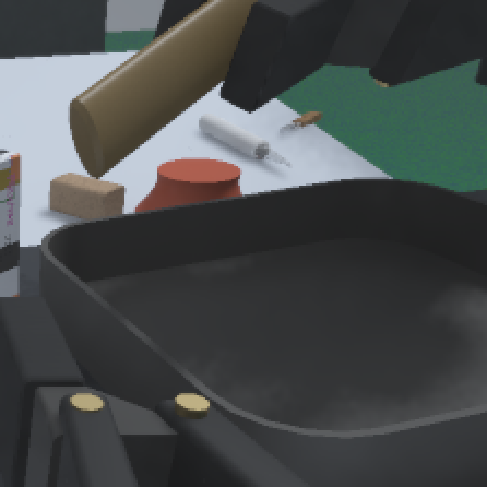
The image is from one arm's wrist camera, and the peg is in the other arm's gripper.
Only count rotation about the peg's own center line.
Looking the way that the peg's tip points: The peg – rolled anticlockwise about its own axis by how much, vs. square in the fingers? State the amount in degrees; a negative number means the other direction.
-28
